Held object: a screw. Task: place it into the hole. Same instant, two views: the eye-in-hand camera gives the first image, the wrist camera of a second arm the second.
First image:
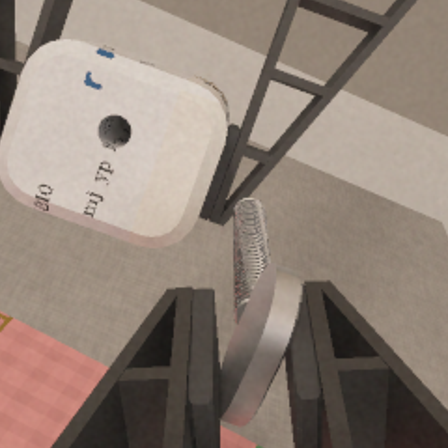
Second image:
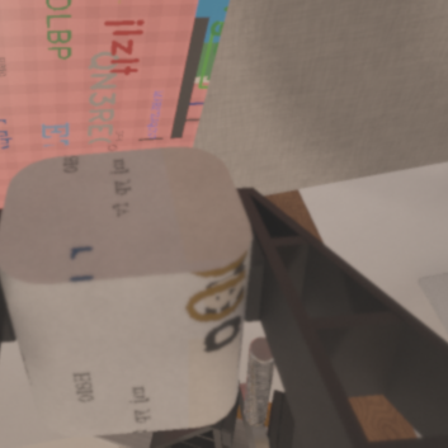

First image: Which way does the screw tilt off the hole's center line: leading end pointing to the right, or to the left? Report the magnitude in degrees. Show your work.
Leading end at (249, 211)
30 mm back along its center line: (254, 307)
If it were straight, that would be at (253, 261)
The difference has a component of 1.7 px to the right
At about 8.56 px/mm, that's 1.7 / 8.56 = 0.2 mm
Its rear end leans asin(0.2 / 30) = 0° that way
=> 0°
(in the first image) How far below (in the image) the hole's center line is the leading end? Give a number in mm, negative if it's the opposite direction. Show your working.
Leading end at (249, 211), hole at (114, 131)
Gap along the axis ≈ 1.7 mm
Pushed straight in, it lands at (249, 209)
Its miss has a component of 77.4 px toward the bottom of the picture
Scale that way ≈ 6.36 px/mm
Offset = 77.4 / 6.36 = 12.2 mm
=> 12.2
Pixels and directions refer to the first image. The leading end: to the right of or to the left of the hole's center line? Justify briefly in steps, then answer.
Leading end at (249, 211), hole at (114, 131)
Gap along the axis ≈ 1.7 mm
Pushed straight in, it lands at (249, 209)
Its miss has a component of 133.8 px to the right
Scale that way ≈ 6.42 px/mm
Offset = 133.8 / 6.42 = 20.8 mm
=> right
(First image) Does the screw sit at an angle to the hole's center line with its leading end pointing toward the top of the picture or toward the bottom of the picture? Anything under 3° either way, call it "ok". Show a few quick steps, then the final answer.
Leading end at (249, 211)
30 mm back along its center line: (254, 307)
If it were straight, that would be at (253, 261)
The difference has a component of 47.7 px toward the bottom of the picture
At about 8.27 px/mm, that's 47.7 / 8.27 = 5.8 mm
Its rear end leans asin(5.8 / 30) = 11° that way, so its leading end points toward the top of the picture
=> up
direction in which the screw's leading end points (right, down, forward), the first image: [0.01, -0.35, 0.94]
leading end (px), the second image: (263, 348)
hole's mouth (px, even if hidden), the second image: (134, 375)
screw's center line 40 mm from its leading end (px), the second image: (253, 427)
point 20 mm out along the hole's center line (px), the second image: (140, 437)
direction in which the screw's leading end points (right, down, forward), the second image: [-0.14, -0.72, -0.67]
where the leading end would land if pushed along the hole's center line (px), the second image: (263, 342)
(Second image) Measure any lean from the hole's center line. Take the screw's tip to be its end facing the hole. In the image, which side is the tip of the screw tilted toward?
Left
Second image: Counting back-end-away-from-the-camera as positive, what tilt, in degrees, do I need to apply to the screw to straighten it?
-11 degrees
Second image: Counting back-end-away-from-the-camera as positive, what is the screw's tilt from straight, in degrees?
11 degrees
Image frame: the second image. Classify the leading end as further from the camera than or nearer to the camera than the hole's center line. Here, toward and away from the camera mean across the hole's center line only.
further
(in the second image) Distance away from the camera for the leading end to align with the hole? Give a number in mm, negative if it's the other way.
-9.1
